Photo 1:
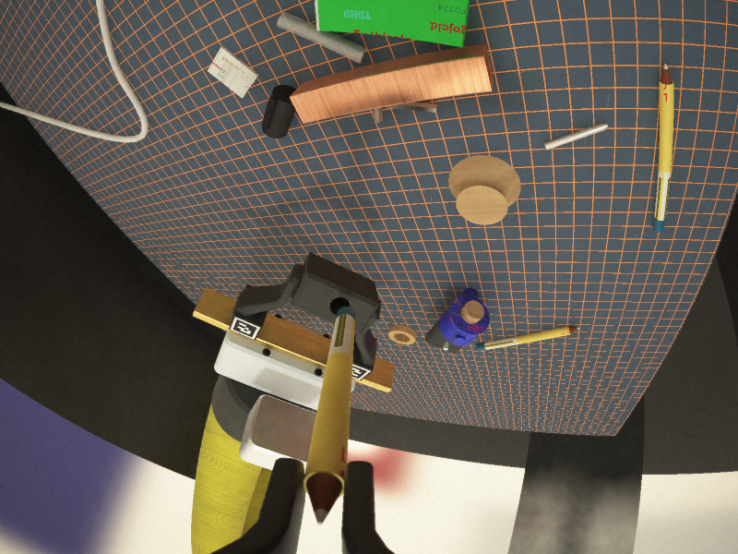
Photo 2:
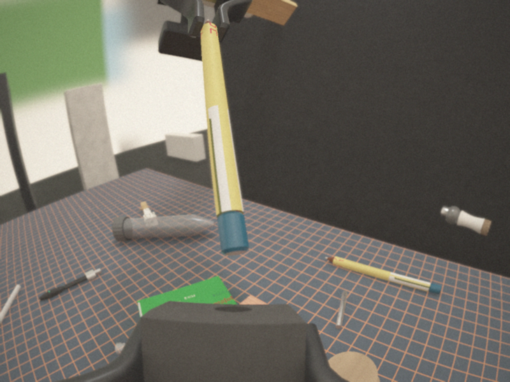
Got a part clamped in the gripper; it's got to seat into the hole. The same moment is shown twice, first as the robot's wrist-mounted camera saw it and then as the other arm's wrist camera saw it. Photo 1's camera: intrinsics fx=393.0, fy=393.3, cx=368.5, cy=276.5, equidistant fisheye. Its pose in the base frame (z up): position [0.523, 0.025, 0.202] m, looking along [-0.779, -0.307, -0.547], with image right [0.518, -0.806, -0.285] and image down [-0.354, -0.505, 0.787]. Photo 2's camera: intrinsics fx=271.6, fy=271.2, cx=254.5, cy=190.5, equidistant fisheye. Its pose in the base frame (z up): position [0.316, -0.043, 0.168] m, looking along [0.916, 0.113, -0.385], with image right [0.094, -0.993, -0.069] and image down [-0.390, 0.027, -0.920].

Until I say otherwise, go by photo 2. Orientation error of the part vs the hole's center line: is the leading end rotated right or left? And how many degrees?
right, 9 degrees

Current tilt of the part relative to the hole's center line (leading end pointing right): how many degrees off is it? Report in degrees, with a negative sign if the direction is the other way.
9

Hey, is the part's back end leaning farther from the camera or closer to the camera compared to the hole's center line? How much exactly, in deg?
farther, 9 degrees

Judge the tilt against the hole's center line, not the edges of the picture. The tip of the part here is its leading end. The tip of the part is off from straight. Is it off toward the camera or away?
toward

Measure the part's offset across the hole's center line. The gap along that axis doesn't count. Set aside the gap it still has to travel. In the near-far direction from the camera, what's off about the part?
It's too far from the camera.

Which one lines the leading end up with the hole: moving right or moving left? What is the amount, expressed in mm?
left, 0.5 mm
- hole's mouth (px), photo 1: [340, 306]
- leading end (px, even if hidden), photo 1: [346, 314]
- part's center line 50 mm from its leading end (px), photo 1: [340, 362]
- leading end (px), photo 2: [235, 253]
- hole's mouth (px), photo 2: [233, 308]
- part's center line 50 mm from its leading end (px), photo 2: [217, 114]
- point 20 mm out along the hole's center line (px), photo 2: [234, 235]
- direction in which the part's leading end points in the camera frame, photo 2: [0.16, 0.91, -0.38]
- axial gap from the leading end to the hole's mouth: 15.2 mm
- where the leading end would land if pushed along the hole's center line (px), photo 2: [235, 305]
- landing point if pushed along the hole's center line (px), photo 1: [345, 298]

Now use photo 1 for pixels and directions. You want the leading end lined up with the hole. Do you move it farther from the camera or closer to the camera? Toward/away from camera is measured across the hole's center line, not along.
farther

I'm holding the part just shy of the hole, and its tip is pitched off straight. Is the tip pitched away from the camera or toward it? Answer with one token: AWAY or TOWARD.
AWAY

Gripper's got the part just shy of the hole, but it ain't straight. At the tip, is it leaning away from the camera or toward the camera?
Away
